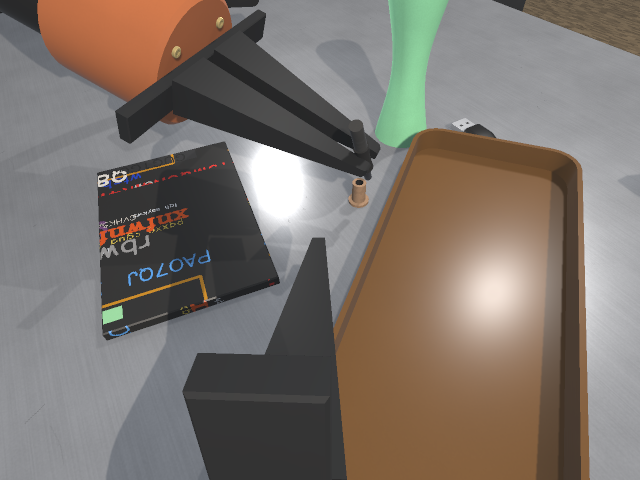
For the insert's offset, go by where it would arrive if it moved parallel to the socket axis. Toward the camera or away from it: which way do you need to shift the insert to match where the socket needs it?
Away
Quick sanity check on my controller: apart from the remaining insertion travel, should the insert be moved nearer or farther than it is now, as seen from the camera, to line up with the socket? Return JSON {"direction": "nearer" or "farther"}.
{"direction": "farther"}
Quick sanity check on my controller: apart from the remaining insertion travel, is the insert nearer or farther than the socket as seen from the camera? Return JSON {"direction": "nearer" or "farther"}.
{"direction": "nearer"}
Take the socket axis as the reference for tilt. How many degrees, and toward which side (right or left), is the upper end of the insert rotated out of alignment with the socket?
8° to the left
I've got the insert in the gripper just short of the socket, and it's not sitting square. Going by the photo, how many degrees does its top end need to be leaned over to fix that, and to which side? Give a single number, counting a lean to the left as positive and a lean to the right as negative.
-8°
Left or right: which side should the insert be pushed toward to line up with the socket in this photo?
left
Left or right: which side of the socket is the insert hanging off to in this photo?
right
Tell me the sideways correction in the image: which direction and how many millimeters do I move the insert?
Left, 4.6 mm
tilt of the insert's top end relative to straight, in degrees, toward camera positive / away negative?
+22°
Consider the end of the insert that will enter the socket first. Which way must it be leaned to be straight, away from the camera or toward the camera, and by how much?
Toward the camera, 22°
